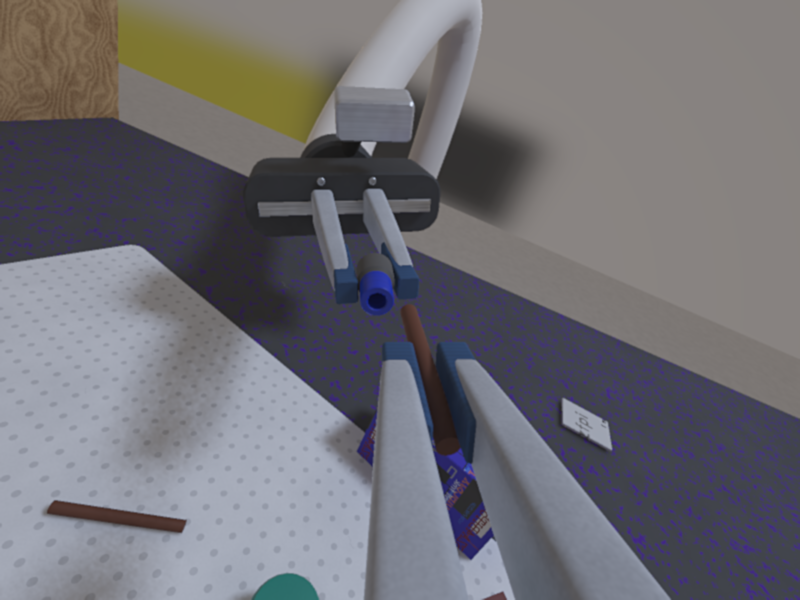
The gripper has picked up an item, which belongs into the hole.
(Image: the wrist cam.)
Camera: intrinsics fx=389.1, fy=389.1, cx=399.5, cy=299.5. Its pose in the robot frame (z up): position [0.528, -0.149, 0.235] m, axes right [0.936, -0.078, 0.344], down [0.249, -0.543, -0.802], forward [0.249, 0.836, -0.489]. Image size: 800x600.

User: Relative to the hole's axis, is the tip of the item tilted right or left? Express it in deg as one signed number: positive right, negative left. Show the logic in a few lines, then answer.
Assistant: Tip at (408, 311)
50 mm back along its center line: (438, 413)
If it were straight, that would be at (430, 416)
The difference has a component of 8.6 px right
At about 3.94 px/mm, that's 8.6 / 3.94 = 2.2 mm
Its rear end leans asin(2.2 / 50) = 3° that way, so its tip points left
Answer: -3

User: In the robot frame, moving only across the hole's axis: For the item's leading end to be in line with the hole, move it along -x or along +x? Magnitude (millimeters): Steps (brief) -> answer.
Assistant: Move right ≈ -11.0 mm, along [0.89, 0.02, 0.45]
Move farther from the camera ≈ 0.4 mm, along [0.45, -0.04, -0.89]
x: -11.0 × 0.89 + 0.4 × 0.45 = -9.6 mm
Answer: 9.6 mm -x

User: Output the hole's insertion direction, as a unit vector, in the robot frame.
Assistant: [0.00, 1.00, -0.05]

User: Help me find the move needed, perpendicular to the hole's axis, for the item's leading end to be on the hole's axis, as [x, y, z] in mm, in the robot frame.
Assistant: [-9.6, -0.2, -5.3]

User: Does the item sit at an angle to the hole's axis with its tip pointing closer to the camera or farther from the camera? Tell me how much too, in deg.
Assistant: 0 deg

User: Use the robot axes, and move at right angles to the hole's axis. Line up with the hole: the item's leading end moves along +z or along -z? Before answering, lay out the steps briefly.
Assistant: Move right ≈ -11.0 mm, along [0.89, 0.02, 0.45]
Move farther from the camera ≈ 0.4 mm, along [0.45, -0.04, -0.89]
z: -11.0 × 0.45 + 0.4 × -0.89 = -5.3 mm
Answer: -z

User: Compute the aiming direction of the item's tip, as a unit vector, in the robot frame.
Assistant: [-0.04, 1.00, -0.07]

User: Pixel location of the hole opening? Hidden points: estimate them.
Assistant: (377, 301)

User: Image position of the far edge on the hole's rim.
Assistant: (378, 309)

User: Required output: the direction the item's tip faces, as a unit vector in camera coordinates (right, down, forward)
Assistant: [-0.14, -0.49, 0.86]

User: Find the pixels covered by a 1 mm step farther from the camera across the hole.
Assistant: 2.2

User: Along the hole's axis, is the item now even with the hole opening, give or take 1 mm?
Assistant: no

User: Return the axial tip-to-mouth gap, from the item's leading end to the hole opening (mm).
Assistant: 10.8

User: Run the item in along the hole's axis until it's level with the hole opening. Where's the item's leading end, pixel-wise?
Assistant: (405, 296)

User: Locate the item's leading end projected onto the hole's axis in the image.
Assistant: (378, 316)
